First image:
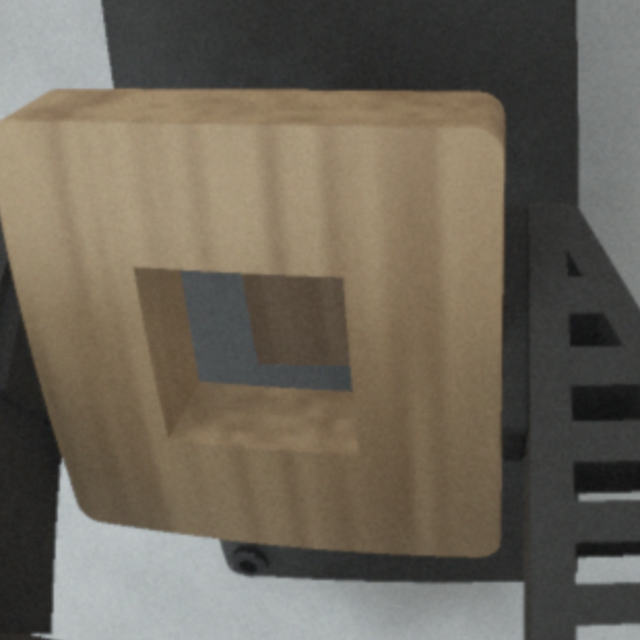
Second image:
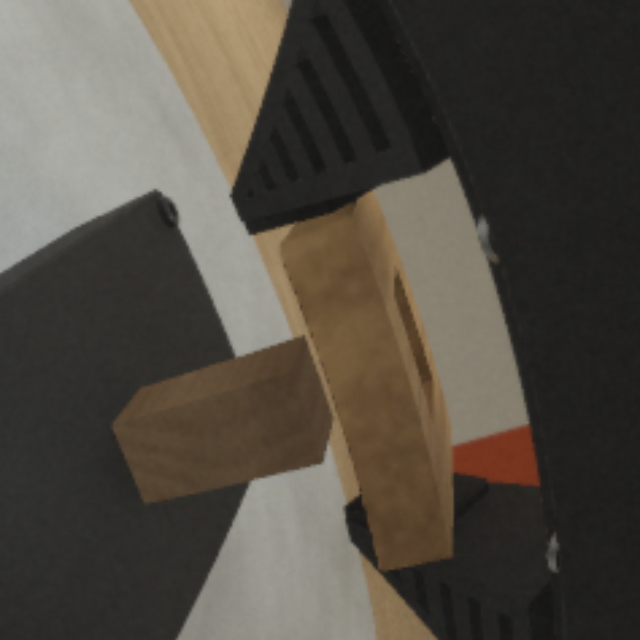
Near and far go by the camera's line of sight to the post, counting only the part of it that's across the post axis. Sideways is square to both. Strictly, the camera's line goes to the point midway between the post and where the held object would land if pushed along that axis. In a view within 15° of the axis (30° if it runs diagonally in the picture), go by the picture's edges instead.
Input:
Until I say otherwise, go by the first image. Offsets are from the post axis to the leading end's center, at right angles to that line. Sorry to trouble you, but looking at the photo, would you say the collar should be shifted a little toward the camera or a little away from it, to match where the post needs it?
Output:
away
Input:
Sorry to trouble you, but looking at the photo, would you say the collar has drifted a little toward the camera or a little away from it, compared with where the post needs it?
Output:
toward
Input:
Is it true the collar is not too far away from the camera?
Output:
Yes
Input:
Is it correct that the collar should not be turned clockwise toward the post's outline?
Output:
Yes
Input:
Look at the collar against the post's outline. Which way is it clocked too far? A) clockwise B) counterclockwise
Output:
A
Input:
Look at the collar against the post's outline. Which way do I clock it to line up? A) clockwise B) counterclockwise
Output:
B
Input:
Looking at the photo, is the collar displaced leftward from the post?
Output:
Yes
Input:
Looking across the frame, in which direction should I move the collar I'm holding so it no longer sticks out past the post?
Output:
To the right.
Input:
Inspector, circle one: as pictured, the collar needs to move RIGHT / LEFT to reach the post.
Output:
Right
